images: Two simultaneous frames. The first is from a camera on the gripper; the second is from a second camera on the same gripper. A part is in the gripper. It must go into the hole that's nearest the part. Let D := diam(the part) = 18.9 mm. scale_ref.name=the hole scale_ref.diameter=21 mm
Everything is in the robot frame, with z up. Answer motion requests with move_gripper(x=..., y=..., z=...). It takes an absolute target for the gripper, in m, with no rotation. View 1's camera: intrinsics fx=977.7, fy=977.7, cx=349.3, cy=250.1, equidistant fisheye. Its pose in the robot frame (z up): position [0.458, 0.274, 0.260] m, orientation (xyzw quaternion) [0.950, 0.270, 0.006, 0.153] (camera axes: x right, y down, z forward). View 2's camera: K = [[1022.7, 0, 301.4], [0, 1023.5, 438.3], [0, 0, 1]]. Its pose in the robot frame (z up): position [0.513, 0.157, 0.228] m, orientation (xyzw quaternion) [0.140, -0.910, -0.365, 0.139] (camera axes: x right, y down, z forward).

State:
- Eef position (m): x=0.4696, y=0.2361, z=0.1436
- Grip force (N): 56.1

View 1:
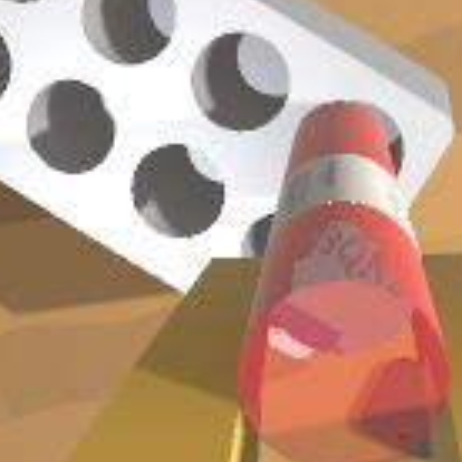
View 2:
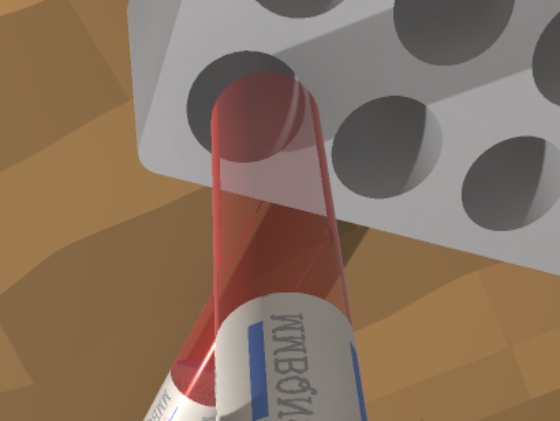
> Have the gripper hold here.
move_gripper(x=0.4696, y=0.2361, z=0.1436)
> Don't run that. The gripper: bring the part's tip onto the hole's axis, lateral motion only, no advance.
move_gripper(x=0.4727, y=0.2363, z=0.1436)
